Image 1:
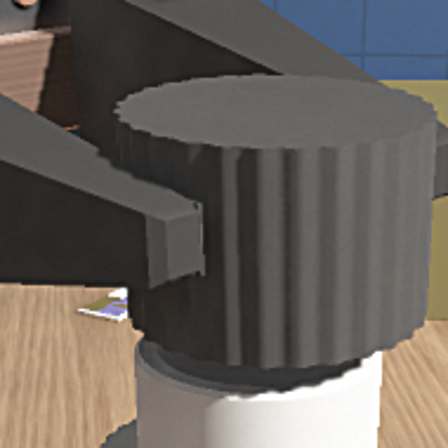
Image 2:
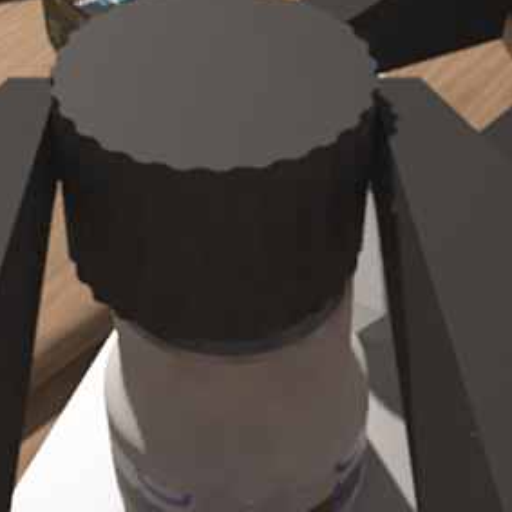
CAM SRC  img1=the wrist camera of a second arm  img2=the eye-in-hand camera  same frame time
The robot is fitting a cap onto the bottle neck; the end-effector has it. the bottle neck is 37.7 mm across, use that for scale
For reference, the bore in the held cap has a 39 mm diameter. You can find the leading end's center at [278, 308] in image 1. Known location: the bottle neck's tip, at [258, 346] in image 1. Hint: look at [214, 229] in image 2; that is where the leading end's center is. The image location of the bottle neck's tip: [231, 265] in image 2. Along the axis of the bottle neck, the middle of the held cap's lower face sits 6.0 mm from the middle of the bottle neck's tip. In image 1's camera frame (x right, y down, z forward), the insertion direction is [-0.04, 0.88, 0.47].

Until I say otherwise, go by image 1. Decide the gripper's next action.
Shift the cap 2.9 mm to the left. Then slide it straight on.
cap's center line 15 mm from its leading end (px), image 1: [277, 210]
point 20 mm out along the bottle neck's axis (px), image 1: [259, 217]
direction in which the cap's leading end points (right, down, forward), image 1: [-0.02, 0.87, 0.49]
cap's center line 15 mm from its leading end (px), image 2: [214, 151]
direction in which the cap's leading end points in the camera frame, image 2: [0.00, 0.83, 0.56]
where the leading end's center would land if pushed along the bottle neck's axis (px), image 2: [216, 258]
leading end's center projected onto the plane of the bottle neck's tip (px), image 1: [277, 345]
